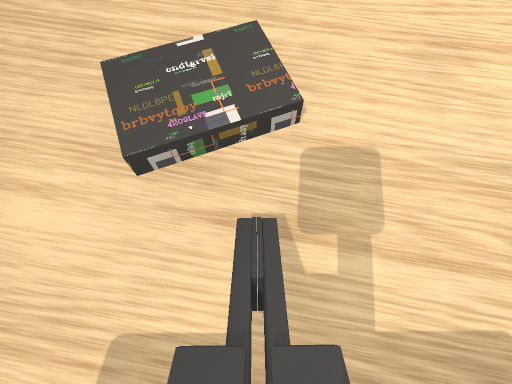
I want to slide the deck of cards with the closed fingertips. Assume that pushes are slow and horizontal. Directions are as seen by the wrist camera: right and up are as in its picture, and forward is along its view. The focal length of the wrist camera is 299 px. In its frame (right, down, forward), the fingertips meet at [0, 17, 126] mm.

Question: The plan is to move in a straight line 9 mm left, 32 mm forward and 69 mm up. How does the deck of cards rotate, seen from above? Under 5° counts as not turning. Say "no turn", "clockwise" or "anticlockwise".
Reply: anticlockwise

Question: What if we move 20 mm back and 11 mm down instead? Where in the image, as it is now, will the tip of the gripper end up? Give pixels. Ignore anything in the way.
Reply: [257, 270]
